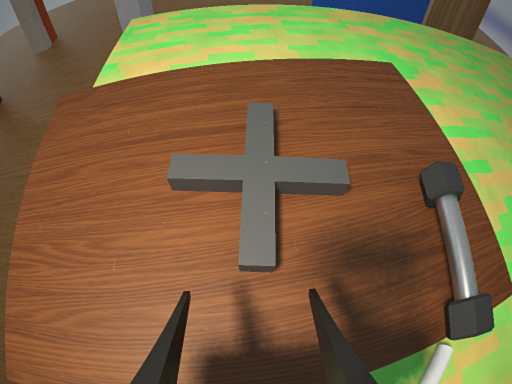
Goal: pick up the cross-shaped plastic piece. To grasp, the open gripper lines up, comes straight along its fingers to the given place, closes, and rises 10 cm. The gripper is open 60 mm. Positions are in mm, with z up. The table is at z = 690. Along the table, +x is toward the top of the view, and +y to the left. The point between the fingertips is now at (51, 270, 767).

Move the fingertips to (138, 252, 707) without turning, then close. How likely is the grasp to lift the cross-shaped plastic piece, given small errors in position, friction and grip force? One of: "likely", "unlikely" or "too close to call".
likely
